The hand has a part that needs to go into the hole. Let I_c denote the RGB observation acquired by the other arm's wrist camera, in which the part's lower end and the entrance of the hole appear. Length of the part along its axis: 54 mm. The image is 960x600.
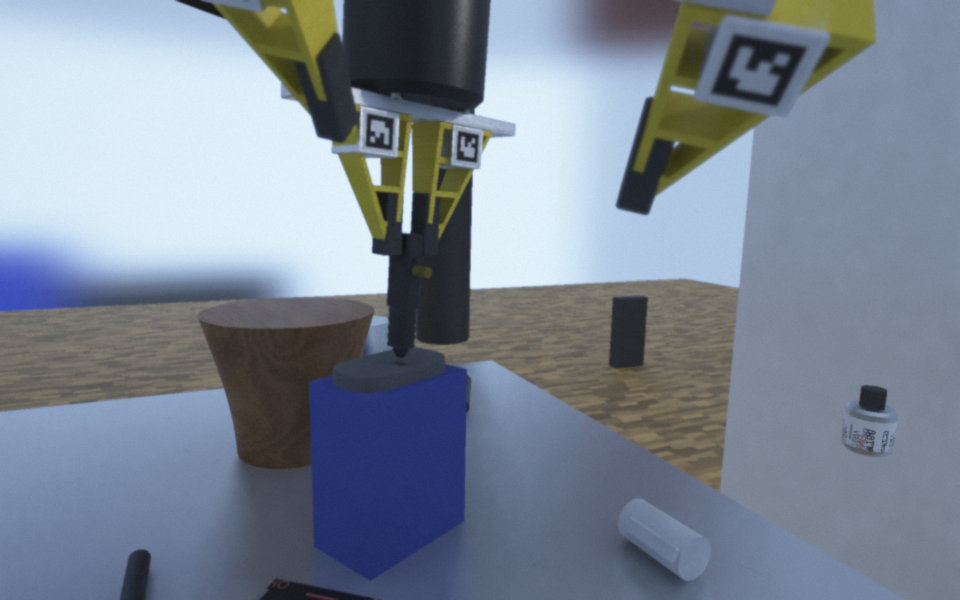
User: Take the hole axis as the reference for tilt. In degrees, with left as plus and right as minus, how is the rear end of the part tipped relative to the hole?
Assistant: -3.0°

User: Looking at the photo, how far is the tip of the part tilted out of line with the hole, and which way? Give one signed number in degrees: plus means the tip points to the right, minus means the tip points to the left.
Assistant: -3.0°
